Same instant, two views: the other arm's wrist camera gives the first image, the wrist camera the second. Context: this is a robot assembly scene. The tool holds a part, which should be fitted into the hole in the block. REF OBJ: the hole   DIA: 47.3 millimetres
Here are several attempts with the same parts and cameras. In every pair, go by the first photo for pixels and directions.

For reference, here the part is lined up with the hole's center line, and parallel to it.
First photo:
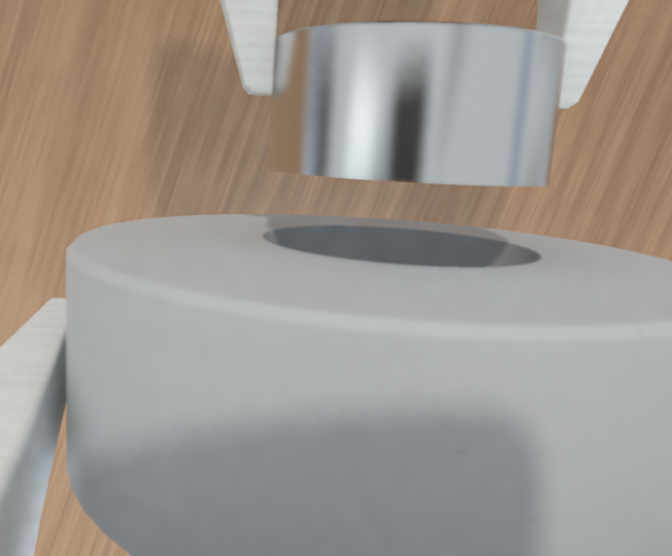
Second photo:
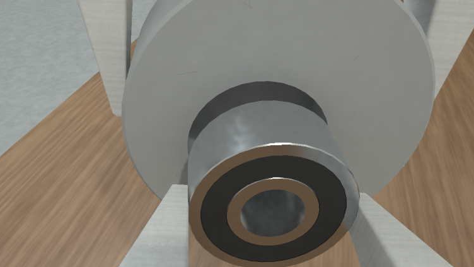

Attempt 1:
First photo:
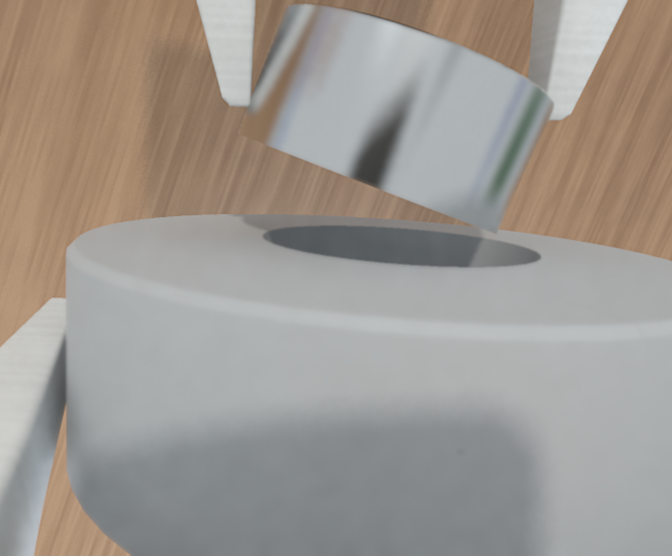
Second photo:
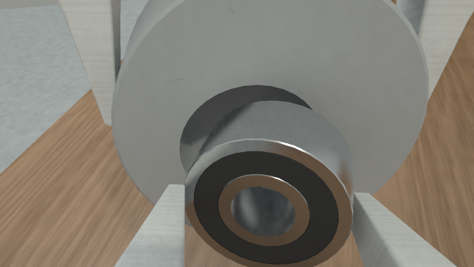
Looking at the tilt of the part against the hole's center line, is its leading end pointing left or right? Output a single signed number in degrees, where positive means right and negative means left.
-17.9
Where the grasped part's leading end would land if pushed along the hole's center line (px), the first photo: (359, 241)

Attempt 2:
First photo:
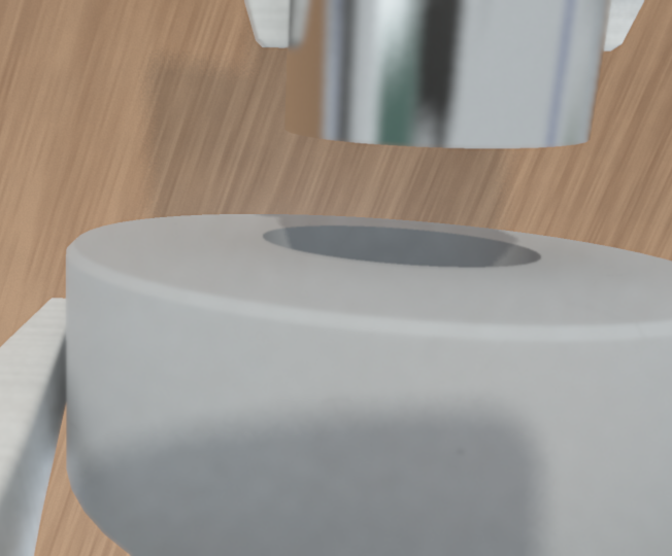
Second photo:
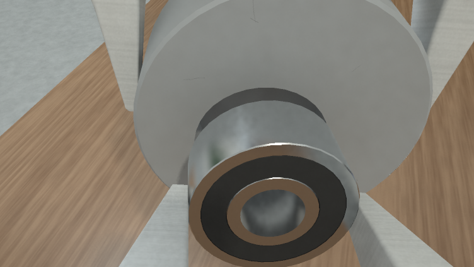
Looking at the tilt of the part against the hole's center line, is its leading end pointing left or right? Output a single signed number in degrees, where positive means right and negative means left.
+0.5
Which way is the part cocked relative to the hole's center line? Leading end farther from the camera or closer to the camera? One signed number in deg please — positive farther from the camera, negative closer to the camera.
+6.5
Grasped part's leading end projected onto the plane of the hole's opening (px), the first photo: (418, 249)
